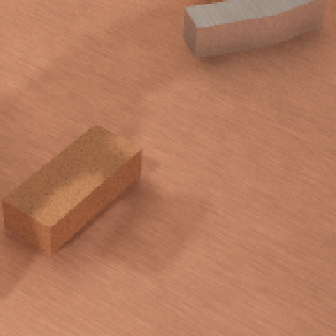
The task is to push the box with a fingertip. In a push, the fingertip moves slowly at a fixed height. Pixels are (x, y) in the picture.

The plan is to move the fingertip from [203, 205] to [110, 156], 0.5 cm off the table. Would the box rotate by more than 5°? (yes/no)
yes
